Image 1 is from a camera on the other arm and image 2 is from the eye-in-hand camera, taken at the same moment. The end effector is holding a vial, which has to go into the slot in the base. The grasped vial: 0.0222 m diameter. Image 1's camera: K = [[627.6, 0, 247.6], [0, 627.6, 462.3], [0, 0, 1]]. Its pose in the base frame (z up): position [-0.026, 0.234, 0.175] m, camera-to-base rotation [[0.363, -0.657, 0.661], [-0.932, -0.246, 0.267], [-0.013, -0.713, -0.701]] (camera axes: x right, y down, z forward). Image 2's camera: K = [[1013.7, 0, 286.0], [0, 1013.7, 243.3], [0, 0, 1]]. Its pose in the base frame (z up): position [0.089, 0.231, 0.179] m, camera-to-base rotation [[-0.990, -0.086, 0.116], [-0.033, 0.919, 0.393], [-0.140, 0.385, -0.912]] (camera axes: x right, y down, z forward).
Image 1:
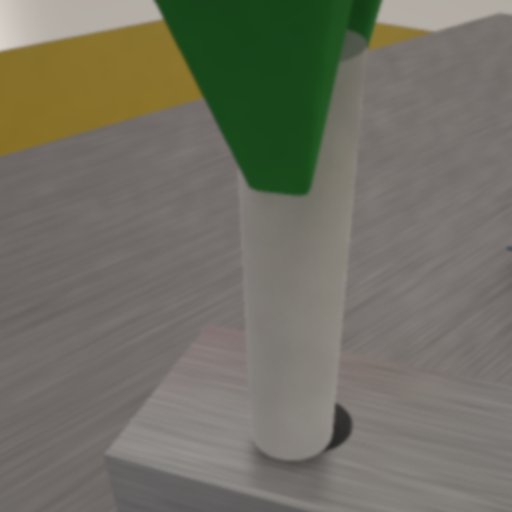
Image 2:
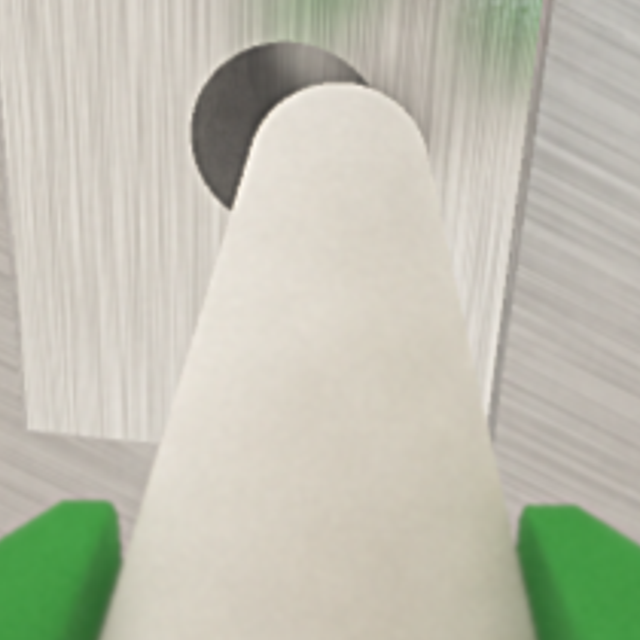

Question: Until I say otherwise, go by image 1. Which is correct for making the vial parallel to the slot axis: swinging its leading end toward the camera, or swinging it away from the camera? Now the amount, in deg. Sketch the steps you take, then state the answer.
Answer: Leading end at x=291, y=432
50 mm back along its center line: x=294, y=271
If it were straight, that would be at x=299, y=262
The difference has a component of 8.7 px toward the camera
At about 2.21 px/mm, that's 8.7 / 2.21 = 3.9 mm
Its back end leans asin(3.9 / 50) = 4° that way, so its leading end points away from the camera
Final answer: toward, 4°

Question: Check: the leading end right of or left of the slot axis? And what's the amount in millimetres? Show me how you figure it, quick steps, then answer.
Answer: Leading end at x=291, y=432, slot at x=308, y=422
Gap along the axis ≈ 0.9 mm
Pushed straight in, it lands at x=291, y=435
Its miss has a component of 16.3 px left
Scale that way ≈ 3.59 px/mm
Offset = 16.3 / 3.59 = 4.5 mm
Final answer: left, 4.5 mm

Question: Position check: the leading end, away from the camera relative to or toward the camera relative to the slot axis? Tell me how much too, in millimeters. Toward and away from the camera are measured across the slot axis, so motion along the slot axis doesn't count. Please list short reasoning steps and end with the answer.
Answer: Image 1: leading end at x=291, y=432, slot at x=308, y=422
Image 2: leading end at x=338, y=168, slot at x=287, y=140
Let g be the gap along the axis, d the offset away from image 1's camera, and s the offset to the right in image 1
s ≈ -4.5 mm
In image 1 it looks -3.0 mm out along the axis: 0.76 g + 0.65 d + 0.01 s = -3.0
In image 2 it looks 7.2 mm across the axis (right is positive): -0.79 d - 0.62 s = 7.2
Solving: g = 0.9 mm, d = -5.6 mm
Final answer: toward, 5.6 mm
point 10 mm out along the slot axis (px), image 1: x=310, y=394
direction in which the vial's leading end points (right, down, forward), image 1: [0.04, 0.66, 0.75]
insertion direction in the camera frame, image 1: [0.01, 0.71, 0.70]
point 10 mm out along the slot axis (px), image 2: x=275, y=165
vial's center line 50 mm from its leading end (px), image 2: x=330, y=369
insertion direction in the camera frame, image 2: [0.14, -0.38, 0.91]
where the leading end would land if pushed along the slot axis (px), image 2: x=339, y=166
